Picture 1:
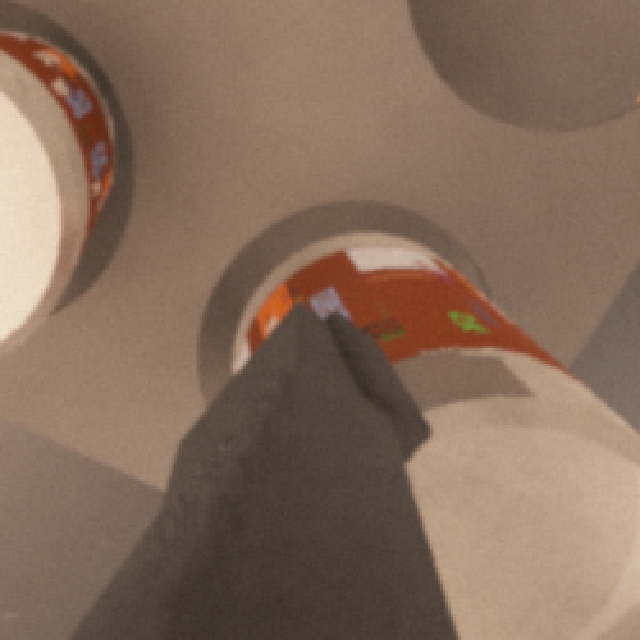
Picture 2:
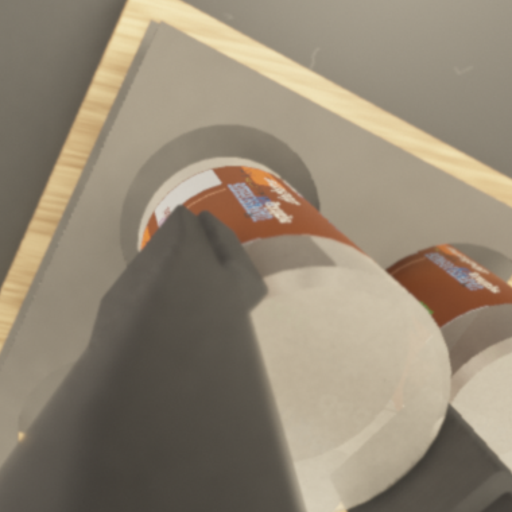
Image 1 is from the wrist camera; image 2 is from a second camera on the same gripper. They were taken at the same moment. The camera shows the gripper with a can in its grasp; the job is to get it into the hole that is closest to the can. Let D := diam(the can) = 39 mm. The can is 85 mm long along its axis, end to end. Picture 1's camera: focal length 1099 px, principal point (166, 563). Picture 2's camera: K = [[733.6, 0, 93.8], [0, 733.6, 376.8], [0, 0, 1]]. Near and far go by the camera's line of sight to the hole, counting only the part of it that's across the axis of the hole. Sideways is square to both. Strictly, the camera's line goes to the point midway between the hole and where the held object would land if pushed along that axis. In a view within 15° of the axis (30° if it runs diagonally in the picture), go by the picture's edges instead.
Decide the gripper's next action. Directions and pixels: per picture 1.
It's lined up and straight, so guide it straight in.
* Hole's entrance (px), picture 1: (345, 355)
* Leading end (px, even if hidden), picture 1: (355, 356)
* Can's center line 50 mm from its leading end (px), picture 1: (415, 470)
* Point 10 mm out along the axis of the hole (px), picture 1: (354, 372)
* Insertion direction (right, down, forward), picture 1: [0.01, -0.43, 0.90]
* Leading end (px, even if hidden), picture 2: (219, 239)
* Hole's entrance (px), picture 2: (219, 228)
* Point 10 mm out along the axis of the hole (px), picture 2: (225, 240)
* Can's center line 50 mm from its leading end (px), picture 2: (259, 315)
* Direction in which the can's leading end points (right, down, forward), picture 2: [0.01, -0.44, 0.90]
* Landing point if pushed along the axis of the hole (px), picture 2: (216, 233)
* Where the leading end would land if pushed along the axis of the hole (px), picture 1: (350, 348)
